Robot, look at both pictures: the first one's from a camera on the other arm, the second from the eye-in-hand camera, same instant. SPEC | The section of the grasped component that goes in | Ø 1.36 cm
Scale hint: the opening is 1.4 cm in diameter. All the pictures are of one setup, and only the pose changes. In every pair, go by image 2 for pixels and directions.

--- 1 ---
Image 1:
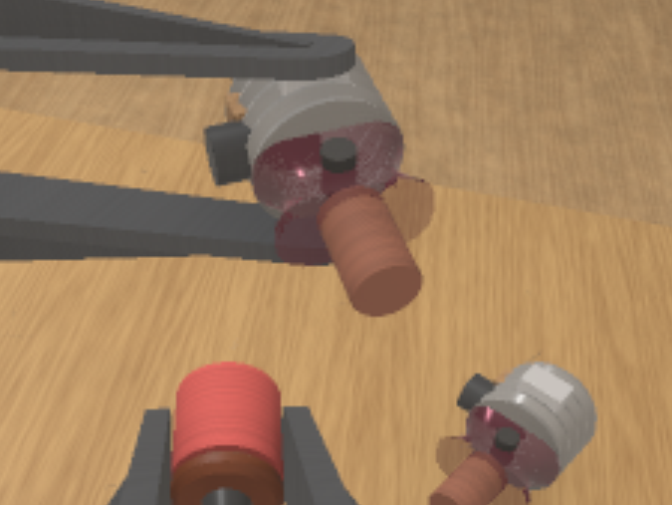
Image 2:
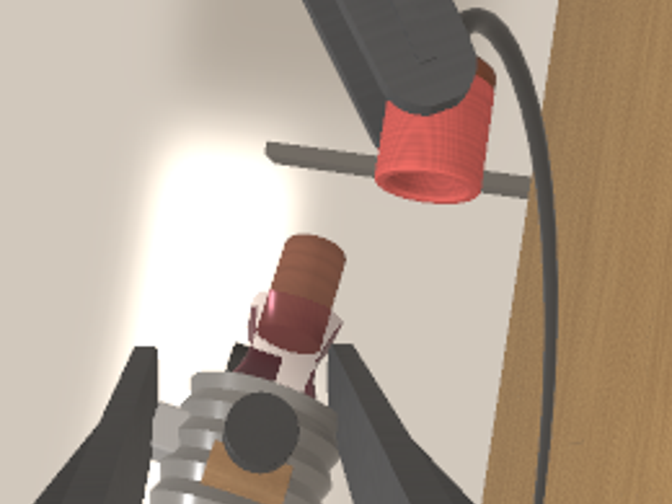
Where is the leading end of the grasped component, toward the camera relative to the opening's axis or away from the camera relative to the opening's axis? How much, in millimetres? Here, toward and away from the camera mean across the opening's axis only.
away, 27.9 mm

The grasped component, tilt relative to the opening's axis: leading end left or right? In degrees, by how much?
right, 5°

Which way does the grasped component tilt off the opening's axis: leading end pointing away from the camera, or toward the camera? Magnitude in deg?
away, 14°

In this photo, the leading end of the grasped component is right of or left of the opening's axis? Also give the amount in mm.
left, 19.2 mm

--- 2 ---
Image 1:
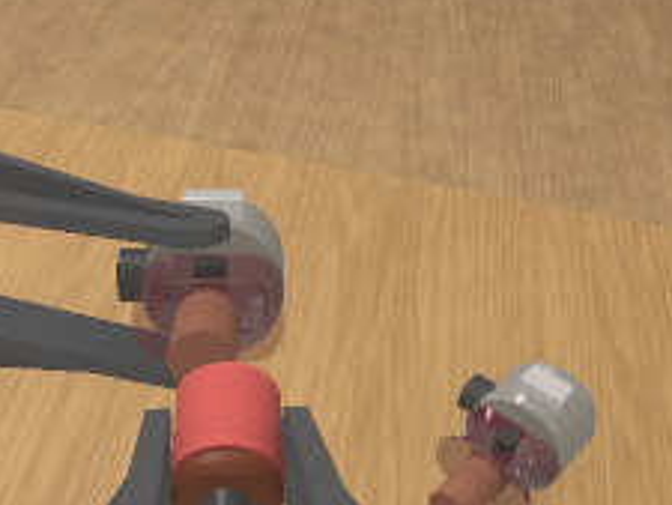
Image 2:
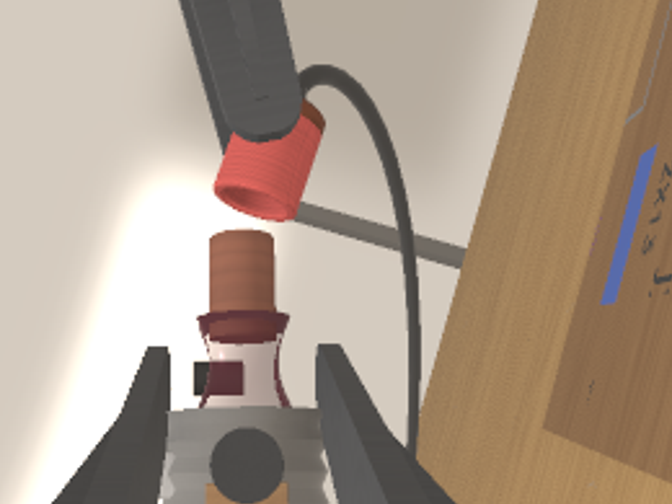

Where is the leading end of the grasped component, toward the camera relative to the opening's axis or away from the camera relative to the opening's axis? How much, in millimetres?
toward, 5.3 mm

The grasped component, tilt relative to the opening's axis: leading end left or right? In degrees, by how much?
left, 19°

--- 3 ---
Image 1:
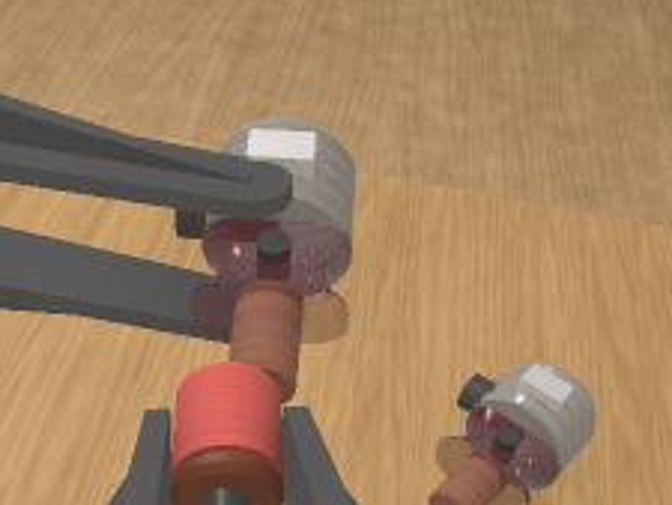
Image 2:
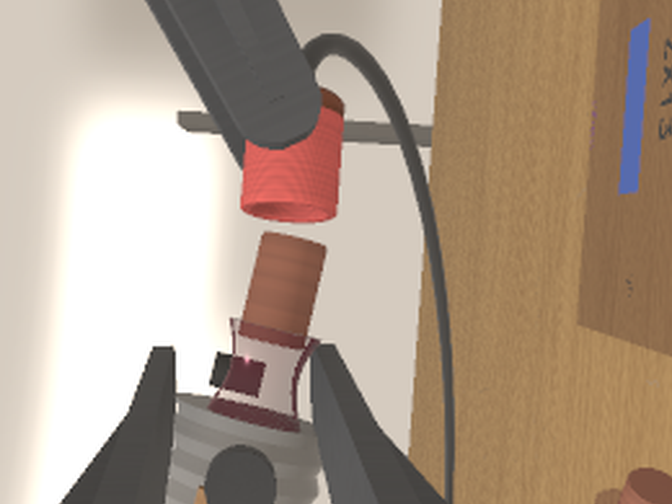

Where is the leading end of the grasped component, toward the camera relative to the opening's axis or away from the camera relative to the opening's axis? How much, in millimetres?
away, 6.0 mm

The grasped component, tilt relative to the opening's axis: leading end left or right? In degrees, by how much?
right, 9°

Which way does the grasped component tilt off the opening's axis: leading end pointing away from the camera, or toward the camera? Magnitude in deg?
toward, 6°

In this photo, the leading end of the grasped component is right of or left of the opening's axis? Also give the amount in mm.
right, 1.8 mm

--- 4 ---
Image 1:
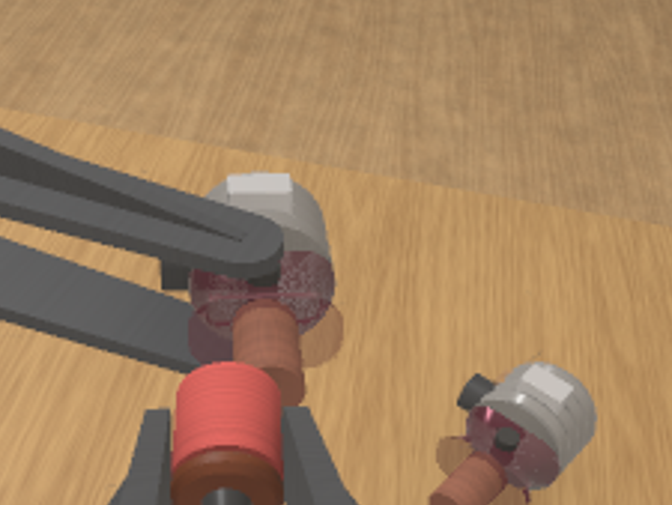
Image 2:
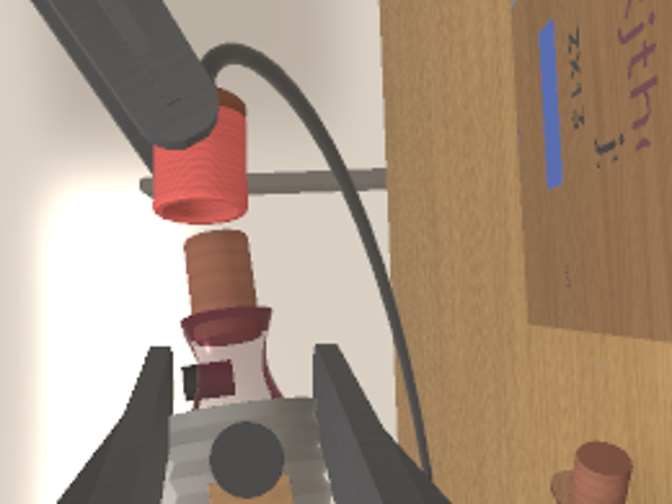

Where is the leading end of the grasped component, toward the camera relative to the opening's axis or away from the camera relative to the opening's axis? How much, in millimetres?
away, 7.7 mm

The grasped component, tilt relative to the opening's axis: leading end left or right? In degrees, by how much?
left, 7°

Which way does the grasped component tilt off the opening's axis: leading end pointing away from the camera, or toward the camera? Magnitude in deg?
away, 2°

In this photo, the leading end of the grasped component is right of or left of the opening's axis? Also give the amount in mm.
right, 3.1 mm

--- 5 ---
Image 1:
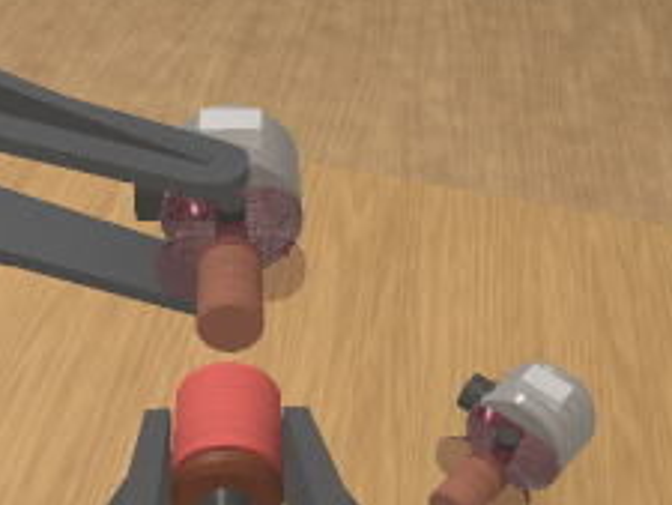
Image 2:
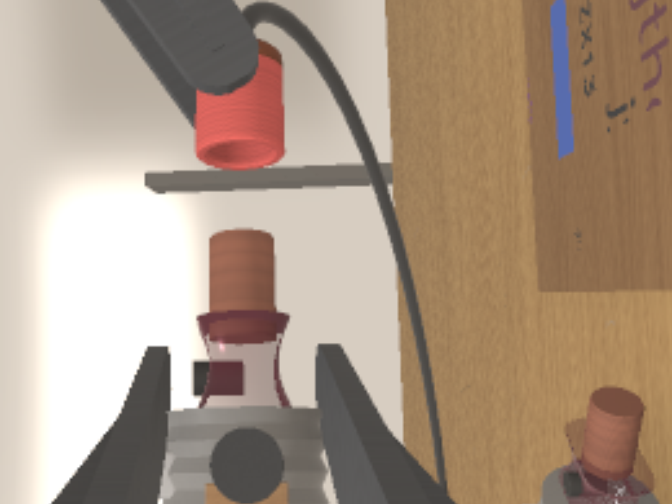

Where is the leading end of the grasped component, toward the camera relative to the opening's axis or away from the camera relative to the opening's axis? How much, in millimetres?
0.0 mm

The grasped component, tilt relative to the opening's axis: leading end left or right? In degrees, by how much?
0°

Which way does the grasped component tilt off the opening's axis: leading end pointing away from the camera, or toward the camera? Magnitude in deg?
0°

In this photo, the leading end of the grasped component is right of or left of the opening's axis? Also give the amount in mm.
0.0 mm

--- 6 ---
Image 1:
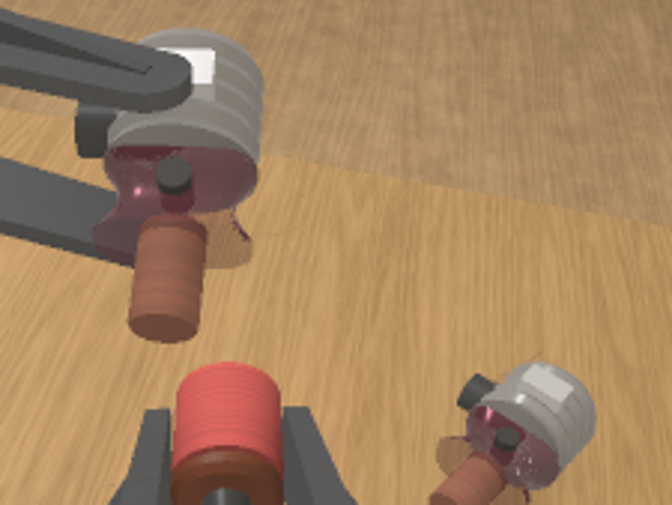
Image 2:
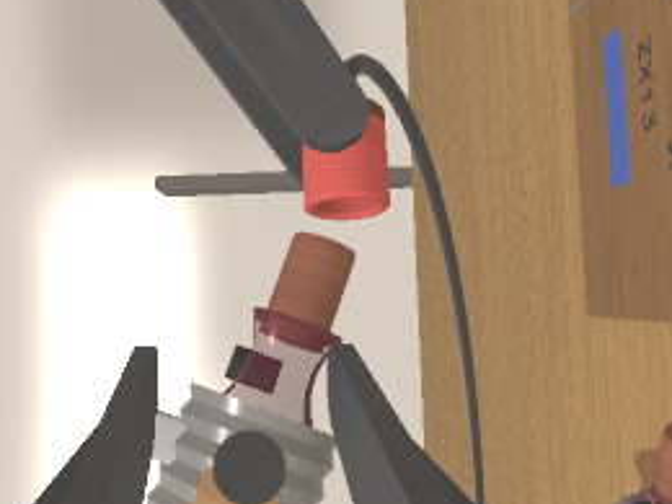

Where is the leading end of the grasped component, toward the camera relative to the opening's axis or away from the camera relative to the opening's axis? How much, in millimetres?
toward, 13.2 mm

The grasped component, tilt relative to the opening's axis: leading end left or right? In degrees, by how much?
right, 21°

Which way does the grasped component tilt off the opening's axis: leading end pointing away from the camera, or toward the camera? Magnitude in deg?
toward, 1°

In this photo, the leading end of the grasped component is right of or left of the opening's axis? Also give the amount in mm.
left, 4.9 mm
